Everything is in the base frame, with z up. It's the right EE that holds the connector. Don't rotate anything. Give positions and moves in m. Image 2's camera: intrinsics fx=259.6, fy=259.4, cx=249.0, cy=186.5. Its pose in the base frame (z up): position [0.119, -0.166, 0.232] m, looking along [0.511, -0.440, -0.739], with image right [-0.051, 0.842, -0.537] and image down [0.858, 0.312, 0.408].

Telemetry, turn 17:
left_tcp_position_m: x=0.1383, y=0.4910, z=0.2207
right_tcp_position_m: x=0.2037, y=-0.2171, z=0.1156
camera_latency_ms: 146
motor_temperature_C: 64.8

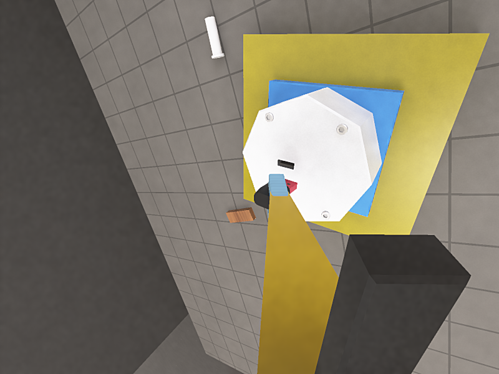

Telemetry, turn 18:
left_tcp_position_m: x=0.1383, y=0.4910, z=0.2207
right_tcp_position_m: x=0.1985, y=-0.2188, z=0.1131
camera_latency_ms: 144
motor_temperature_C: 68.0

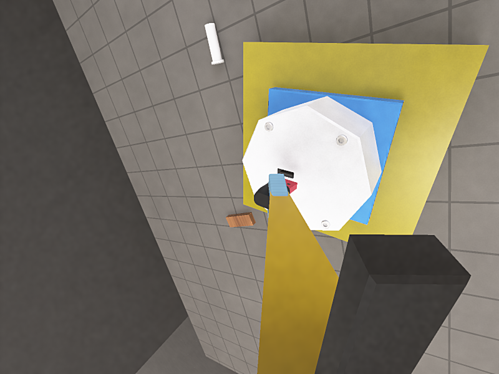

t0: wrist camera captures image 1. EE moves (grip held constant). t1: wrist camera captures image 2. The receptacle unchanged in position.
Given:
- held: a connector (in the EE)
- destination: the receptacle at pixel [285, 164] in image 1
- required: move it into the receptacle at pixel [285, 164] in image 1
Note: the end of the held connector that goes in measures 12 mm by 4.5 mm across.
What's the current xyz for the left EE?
x=0.1383, y=0.4910, z=0.2207
